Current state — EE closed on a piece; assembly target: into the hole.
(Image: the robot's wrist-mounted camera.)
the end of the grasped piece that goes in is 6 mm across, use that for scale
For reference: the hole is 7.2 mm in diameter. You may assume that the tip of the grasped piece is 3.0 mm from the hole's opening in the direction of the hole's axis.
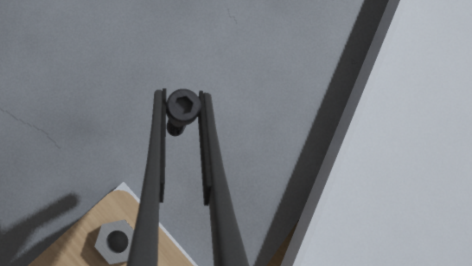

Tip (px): (175,127)
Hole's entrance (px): (117,241)
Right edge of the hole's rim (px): (128,241)
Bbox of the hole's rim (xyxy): [106, 230, 128, 253]
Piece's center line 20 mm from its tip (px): (179,116)
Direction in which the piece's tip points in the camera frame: [0.02, 0.20, 0.98]
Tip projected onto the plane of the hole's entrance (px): (174,129)
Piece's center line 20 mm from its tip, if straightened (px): (179,116)
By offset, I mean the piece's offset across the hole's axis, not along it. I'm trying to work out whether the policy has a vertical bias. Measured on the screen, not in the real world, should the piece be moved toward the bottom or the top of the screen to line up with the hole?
Bottom
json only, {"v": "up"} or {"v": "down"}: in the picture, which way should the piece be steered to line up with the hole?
{"v": "down"}
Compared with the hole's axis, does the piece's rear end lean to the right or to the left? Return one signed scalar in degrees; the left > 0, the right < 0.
-0.4
